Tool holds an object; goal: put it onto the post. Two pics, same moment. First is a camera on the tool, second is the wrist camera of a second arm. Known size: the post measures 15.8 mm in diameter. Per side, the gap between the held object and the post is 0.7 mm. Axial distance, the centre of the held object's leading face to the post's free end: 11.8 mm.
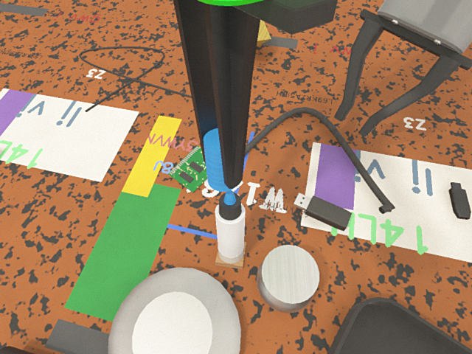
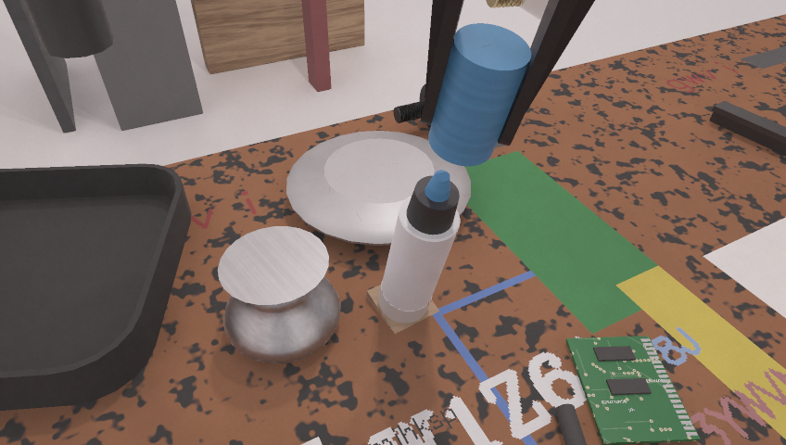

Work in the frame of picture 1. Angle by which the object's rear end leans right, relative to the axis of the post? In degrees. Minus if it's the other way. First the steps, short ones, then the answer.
Leading end at (223, 180)
10 mm back along its center line: (222, 168)
If it were straight, that would be at (222, 168)
The difference has a component of 0.0 px right
At about 1.73 px/mm, that's 0.0 / 1.73 = 0.0 mm
Its rear end leans asin(0.0 / 10) = 0° that way
=> 0
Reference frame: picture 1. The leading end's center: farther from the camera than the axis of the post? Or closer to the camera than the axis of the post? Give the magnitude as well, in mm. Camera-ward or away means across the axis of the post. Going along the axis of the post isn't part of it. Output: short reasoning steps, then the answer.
Picture 1: leading end at (223, 180), post at (229, 192)
Picture 2: leading end at (460, 142), post at (442, 175)
Let g be the gap along the axis, d the offset away from picture 1's camera, and s the offset to the right in picture 1
s ≈ -3.6 mm
In picture 1 it looks 7.8 mm out along the axis: 0.64 g + 0.77 d + 0.01 s = 7.8
In picture 2 it looks 10.4 mm out along the axis: 0.71 g - 0.36 d - 0.61 s = 10.4
Solving: g = 11.8 mm, d = 0.4 mm
=> Farther, 0.4 mm
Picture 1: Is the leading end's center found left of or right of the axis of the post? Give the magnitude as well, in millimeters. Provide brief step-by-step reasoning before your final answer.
Leading end at (223, 180), post at (229, 192)
Gap along the axis ≈ 11.8 mm
Pushed straight on, it lands at (223, 192)
Its miss has a component of 5.8 px left
Scale that way ≈ 1.58 px/mm
Offset = 5.8 / 1.58 = 3.7 mm
=> Left, 3.7 mm
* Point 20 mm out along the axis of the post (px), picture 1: (229, 170)
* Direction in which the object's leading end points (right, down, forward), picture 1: [0.00, 0.68, 0.74]
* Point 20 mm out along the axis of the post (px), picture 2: (458, 125)
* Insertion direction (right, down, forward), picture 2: [-0.14, 0.61, 0.78]
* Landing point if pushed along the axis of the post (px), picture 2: (451, 171)
